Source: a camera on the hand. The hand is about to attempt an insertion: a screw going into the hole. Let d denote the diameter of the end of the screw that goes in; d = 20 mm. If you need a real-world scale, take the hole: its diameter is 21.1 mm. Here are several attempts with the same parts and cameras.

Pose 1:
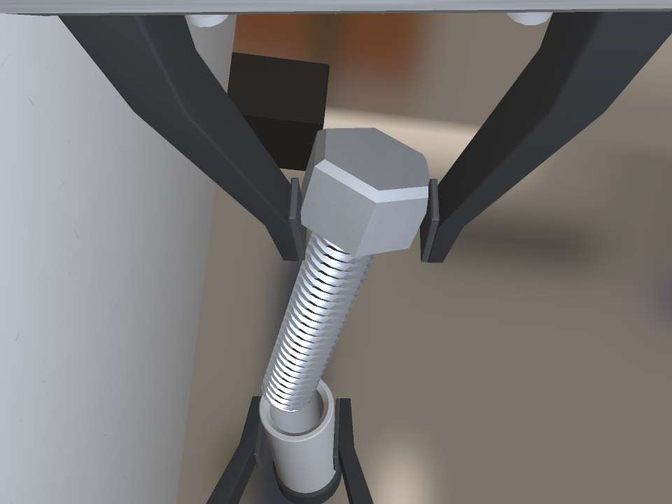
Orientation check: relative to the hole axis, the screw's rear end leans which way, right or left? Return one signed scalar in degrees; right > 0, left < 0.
+19
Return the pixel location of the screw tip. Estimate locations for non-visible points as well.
(287, 390)
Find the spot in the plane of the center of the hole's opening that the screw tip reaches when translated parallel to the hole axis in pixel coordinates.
(290, 404)
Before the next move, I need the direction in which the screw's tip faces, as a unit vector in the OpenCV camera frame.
[-0.27, 0.73, 0.62]
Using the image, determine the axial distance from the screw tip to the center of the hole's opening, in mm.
12 mm

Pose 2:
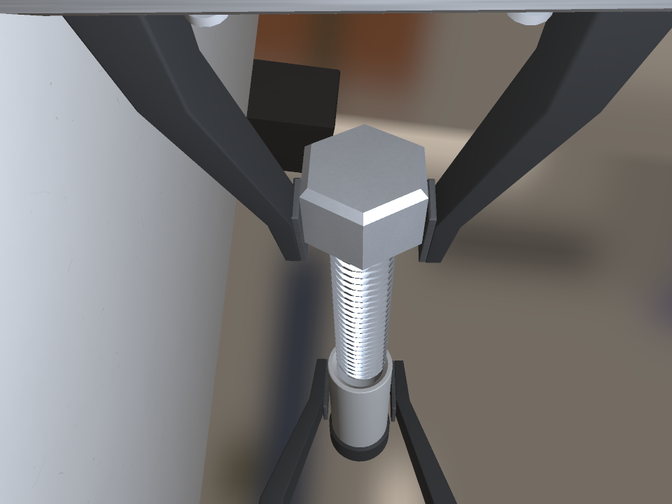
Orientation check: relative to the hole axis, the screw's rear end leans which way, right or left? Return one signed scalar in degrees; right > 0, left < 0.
0
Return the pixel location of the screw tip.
(361, 357)
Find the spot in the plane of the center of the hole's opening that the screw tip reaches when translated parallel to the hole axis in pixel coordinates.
(360, 391)
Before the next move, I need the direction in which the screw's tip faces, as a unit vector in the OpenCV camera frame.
[0.03, 0.61, 0.79]
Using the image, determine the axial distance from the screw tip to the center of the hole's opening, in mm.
28 mm

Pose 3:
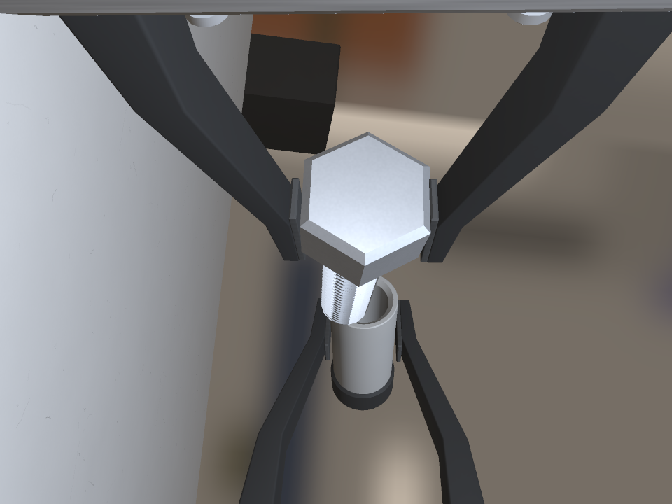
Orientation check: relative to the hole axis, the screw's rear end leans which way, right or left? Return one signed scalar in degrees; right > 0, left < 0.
+4
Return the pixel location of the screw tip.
(344, 302)
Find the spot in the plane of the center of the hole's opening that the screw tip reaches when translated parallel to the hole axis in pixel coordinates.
(345, 306)
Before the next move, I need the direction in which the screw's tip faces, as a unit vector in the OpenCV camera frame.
[-0.04, 0.34, 0.94]
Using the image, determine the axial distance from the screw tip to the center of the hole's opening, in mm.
3 mm

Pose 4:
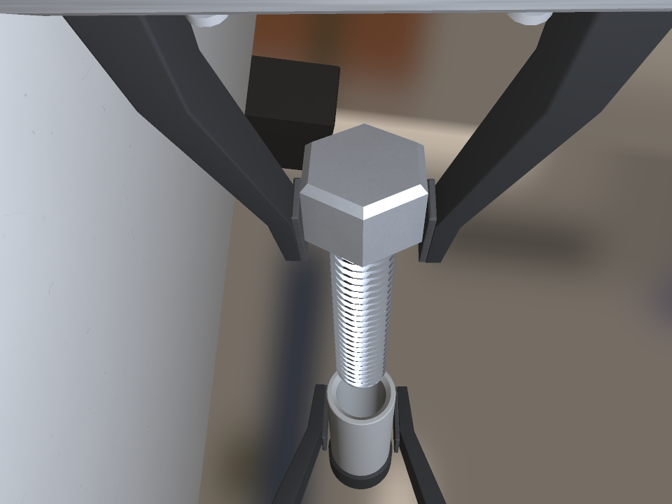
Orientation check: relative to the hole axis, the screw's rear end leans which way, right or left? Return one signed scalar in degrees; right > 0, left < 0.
0
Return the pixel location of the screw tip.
(361, 366)
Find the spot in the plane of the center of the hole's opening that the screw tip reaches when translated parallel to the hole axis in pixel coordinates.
(361, 391)
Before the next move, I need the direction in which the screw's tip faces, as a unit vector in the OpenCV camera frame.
[0.03, 0.64, 0.76]
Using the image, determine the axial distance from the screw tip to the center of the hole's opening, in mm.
22 mm

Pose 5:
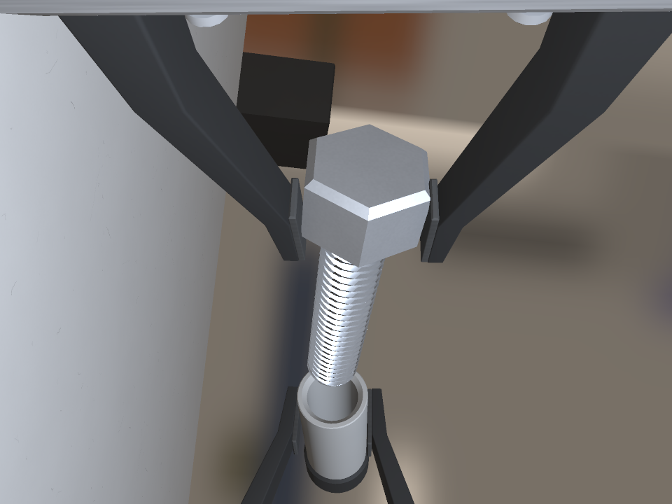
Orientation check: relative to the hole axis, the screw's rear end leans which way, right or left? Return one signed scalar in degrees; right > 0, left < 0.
+7
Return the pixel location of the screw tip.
(332, 364)
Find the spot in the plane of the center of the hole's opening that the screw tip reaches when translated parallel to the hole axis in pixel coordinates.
(333, 384)
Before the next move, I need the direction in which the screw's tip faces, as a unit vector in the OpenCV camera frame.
[-0.09, 0.64, 0.77]
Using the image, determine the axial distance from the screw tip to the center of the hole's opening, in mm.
17 mm

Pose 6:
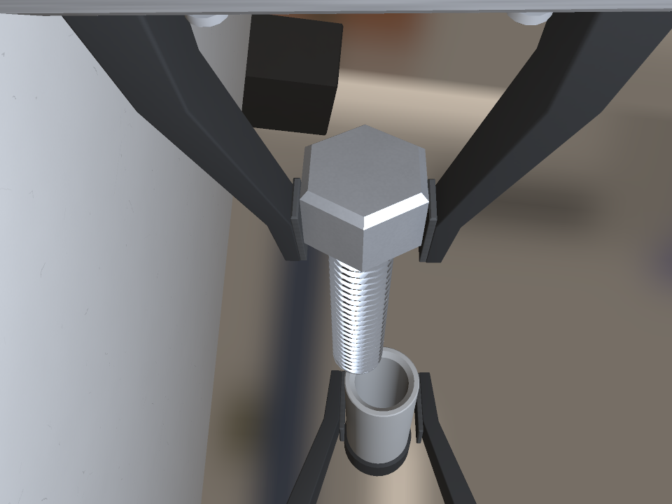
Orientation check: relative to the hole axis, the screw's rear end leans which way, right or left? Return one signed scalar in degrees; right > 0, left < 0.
+1
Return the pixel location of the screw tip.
(357, 352)
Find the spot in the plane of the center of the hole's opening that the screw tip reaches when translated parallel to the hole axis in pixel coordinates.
(357, 354)
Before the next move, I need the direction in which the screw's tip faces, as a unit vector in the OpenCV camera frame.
[0.01, 0.58, 0.81]
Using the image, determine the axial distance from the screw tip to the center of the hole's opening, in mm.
2 mm

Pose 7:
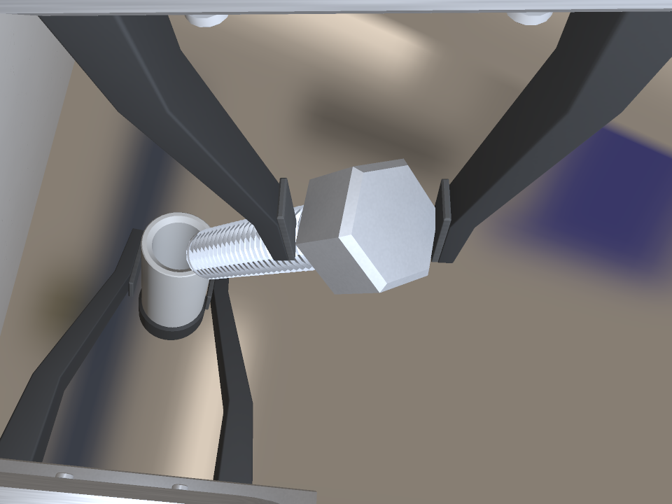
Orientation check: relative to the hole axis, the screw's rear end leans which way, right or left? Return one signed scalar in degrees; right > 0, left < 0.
+23
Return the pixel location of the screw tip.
(208, 254)
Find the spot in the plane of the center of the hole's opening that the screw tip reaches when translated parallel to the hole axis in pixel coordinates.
(207, 259)
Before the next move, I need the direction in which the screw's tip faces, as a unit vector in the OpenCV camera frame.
[-0.63, 0.08, 0.78]
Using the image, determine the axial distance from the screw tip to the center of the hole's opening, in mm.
5 mm

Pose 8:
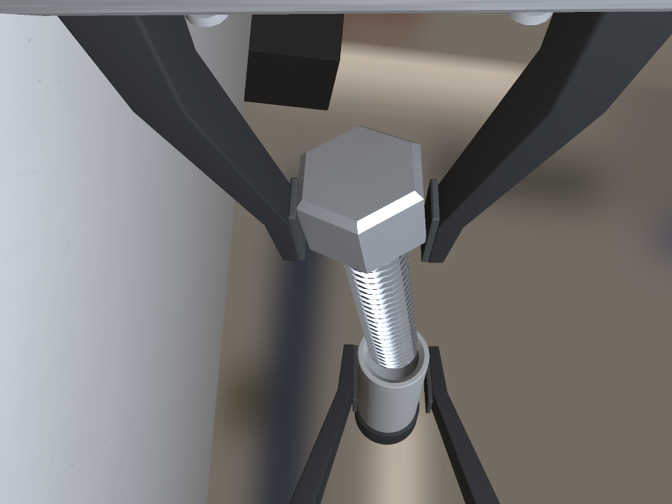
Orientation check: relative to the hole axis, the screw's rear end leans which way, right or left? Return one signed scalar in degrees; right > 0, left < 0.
-8
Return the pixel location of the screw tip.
(393, 346)
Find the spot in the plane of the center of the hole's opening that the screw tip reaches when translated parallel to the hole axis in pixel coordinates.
(392, 353)
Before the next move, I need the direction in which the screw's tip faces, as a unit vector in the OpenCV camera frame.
[0.17, 0.55, 0.82]
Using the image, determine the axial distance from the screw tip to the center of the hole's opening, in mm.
6 mm
